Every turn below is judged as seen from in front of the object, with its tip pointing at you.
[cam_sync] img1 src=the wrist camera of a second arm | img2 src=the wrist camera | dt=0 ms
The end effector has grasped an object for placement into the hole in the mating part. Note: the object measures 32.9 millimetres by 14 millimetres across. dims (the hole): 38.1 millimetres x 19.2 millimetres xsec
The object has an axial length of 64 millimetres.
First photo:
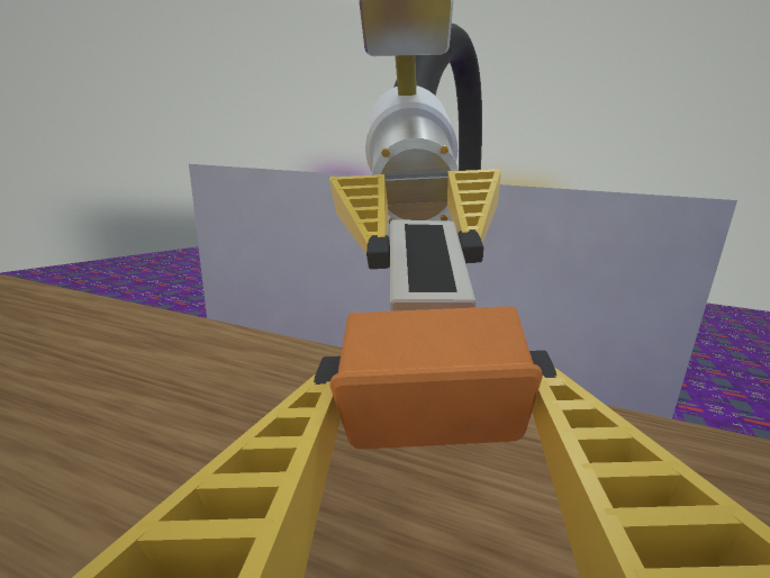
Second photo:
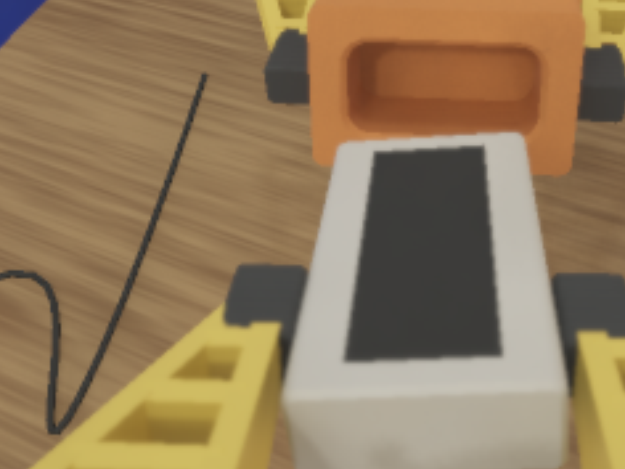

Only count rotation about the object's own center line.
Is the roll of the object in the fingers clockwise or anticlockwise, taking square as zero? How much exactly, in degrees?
5° clockwise

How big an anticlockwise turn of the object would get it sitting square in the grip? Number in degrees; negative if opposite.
5
